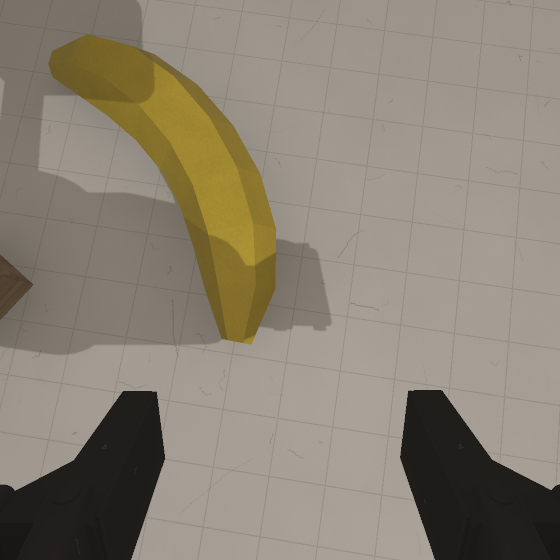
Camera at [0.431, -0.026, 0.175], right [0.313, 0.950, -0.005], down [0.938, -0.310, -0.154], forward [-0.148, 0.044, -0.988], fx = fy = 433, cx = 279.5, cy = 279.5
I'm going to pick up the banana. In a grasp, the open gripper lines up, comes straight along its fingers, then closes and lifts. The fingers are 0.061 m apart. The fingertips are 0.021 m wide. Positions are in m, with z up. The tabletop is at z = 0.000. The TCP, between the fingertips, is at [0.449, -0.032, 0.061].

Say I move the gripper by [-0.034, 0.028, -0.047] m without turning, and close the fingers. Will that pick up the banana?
No.

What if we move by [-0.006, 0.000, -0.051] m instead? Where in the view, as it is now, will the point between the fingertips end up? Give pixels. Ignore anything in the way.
[277, 385]

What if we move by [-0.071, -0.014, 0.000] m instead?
[153, 186]
